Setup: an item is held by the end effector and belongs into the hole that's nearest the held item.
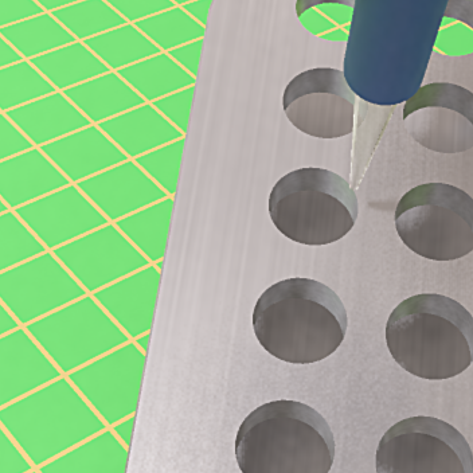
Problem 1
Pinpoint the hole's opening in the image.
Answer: (313, 205)
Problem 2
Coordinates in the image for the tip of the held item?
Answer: (353, 186)
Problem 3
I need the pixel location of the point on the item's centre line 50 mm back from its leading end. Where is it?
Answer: (396, 17)
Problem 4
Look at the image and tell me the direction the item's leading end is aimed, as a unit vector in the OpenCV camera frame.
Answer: [-0.08, 0.35, 0.93]
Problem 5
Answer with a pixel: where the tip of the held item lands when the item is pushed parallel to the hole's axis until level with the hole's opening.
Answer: (350, 207)
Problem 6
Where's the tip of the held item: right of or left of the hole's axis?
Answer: right
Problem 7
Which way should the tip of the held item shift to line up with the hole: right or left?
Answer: left
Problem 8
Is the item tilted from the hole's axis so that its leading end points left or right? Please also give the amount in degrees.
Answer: left, 1°
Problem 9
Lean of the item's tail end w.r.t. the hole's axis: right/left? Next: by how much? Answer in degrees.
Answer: right, 1°
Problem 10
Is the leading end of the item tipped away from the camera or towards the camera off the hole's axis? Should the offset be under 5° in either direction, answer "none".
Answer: away
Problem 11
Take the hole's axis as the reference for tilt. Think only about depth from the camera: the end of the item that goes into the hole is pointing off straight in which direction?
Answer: Away from the camera
